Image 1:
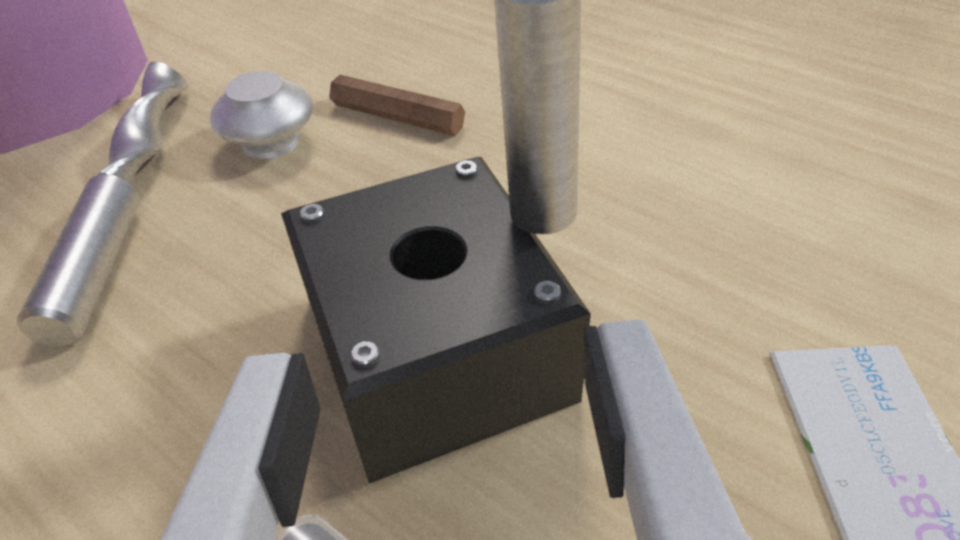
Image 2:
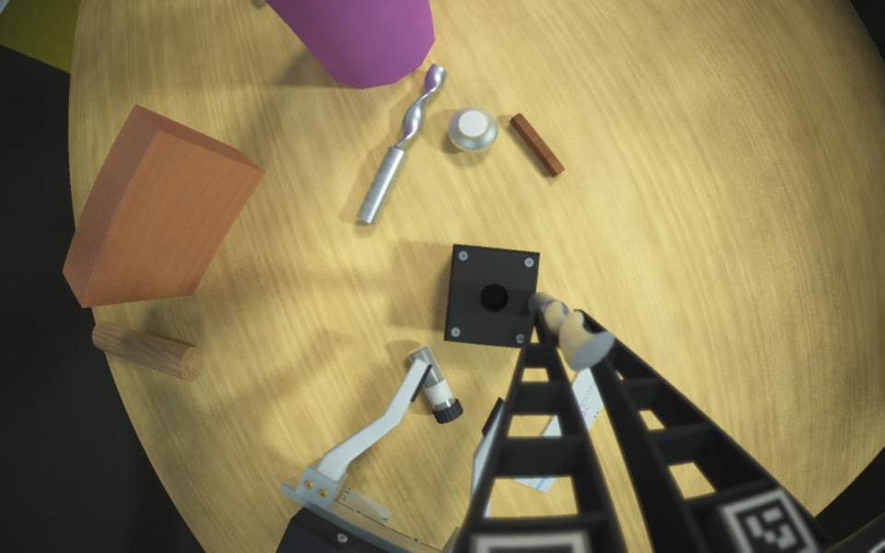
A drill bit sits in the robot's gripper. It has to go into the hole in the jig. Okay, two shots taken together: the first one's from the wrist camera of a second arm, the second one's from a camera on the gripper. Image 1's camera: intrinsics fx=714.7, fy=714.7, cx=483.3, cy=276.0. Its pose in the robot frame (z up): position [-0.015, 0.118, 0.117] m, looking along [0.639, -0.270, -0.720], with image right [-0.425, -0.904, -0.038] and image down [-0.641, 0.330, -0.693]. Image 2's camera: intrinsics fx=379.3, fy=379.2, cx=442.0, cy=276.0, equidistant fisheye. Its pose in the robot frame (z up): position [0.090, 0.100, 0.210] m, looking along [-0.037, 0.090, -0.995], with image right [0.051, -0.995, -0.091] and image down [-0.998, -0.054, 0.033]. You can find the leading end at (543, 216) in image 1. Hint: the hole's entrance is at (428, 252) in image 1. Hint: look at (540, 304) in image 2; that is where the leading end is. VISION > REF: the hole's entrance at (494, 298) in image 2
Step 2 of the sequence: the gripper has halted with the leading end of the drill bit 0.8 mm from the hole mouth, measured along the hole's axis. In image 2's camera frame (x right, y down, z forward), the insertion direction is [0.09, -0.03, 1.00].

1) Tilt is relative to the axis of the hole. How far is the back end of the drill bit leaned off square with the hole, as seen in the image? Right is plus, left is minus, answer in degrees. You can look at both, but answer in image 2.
-3°

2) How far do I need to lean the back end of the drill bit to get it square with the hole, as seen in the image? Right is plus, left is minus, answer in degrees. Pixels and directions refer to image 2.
3°

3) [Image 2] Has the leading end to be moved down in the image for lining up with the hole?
No

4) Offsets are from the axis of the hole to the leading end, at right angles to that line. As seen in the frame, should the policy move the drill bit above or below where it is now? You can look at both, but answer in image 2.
Above
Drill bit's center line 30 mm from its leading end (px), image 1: (539, 73)
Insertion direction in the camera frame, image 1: [0.04, 0.69, 0.72]
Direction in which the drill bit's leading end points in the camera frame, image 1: [0.08, 0.68, 0.73]
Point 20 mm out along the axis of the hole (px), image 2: (496, 302)
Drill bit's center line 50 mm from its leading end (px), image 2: (556, 319)
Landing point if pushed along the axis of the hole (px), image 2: (540, 304)
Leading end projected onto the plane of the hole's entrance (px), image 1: (543, 219)
